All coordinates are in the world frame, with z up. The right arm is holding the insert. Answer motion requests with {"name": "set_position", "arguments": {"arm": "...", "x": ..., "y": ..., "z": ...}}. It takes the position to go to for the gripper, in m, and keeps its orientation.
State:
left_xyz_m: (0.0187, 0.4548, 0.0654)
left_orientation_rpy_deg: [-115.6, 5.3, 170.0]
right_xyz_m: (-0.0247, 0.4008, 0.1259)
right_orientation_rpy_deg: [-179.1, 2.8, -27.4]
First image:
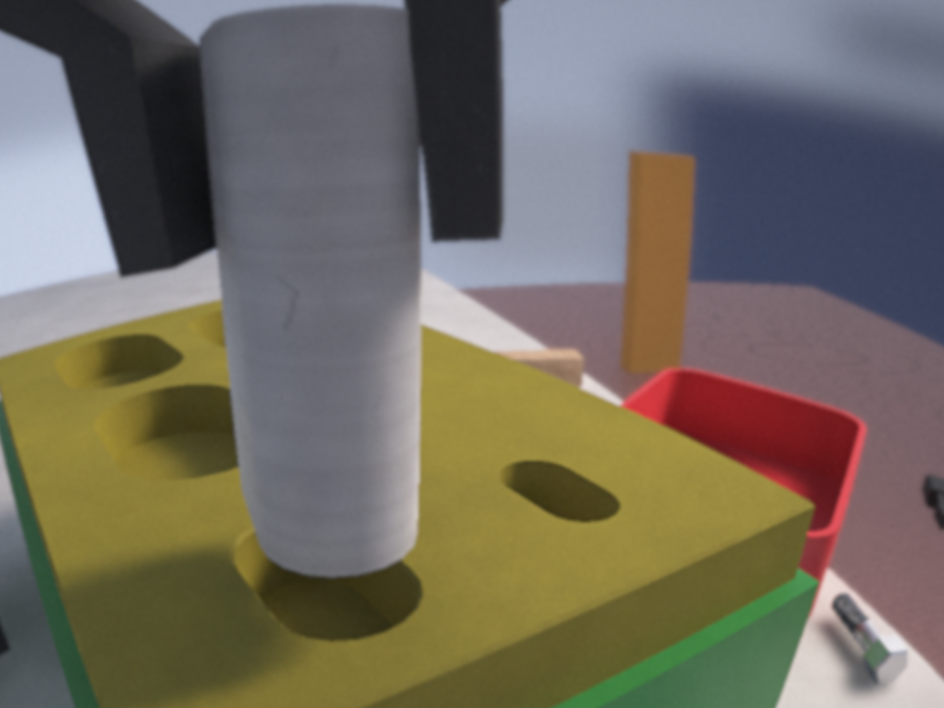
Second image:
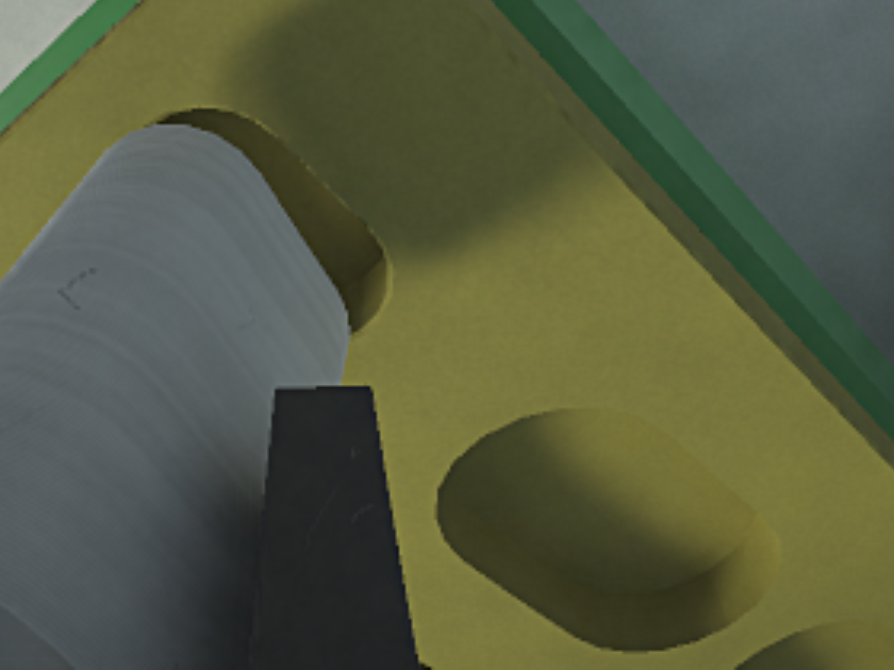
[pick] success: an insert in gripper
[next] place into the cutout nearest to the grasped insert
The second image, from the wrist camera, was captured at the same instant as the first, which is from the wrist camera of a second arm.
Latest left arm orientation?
[-115.6, 5.3, 170.0]

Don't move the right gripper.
{"name": "set_position", "arguments": {"arm": "right", "x": -0.0247, "y": 0.4008, "z": 0.1259}}
